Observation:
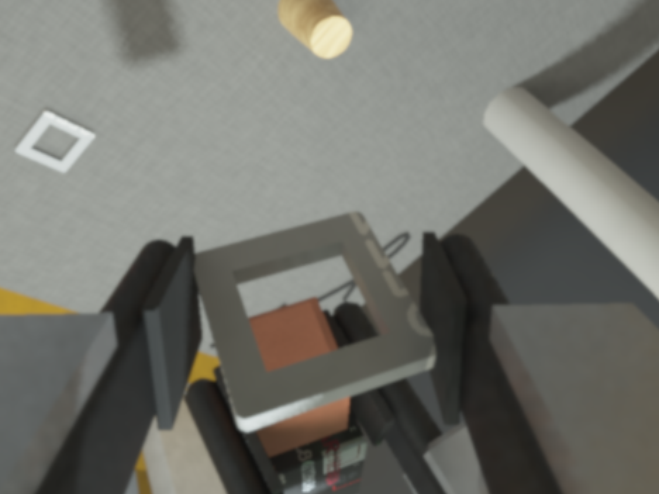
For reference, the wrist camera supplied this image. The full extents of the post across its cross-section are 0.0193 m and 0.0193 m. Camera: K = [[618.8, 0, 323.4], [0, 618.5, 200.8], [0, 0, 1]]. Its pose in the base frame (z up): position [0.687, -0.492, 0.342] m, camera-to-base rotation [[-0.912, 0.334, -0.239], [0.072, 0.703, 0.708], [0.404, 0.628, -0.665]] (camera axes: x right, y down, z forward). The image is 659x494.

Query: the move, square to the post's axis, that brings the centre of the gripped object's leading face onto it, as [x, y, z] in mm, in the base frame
[3.9, -0.4, -2.3]
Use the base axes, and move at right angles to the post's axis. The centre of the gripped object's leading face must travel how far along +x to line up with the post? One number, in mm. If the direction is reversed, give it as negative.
3.9
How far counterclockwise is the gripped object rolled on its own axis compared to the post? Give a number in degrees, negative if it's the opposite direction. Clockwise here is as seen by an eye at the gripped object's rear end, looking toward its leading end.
1
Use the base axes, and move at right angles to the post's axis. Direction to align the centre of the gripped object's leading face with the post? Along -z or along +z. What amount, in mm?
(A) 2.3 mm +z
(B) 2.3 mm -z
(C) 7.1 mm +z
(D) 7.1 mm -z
B
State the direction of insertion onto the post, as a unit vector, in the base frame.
[0.03, 0.99, -0.11]
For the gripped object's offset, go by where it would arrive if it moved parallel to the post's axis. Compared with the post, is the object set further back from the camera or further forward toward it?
Further forward
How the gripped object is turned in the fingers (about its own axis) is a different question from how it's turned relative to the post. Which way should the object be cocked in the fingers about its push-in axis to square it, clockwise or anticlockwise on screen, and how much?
clockwise, 20°
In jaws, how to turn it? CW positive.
+20°
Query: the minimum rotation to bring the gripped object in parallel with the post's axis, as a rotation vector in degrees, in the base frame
[-4, 0, 3]
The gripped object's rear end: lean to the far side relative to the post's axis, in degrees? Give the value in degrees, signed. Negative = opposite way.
5
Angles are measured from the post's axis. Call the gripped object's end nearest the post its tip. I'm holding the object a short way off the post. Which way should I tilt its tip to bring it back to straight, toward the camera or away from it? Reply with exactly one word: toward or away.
away
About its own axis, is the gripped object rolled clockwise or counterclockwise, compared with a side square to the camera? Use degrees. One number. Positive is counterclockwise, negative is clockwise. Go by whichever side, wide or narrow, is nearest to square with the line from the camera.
20
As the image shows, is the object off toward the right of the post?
Yes
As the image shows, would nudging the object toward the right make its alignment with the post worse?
Yes
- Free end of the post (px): [285, 347]
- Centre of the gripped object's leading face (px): [308, 314]
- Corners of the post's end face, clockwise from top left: [235, 325], [310, 301], [337, 369], [257, 397]
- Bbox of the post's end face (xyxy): [235, 301, 337, 397]
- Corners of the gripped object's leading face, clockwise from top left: [192, 269], [359, 224], [438, 366], [240, 435]
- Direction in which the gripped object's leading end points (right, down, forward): [-0.02, 0.70, 0.71]
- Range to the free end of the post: 12.0 cm
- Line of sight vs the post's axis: 27°
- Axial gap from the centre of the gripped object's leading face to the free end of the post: 13.1 mm
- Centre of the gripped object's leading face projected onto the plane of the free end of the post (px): [309, 349]
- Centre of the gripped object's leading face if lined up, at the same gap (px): [281, 312]
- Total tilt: 5°
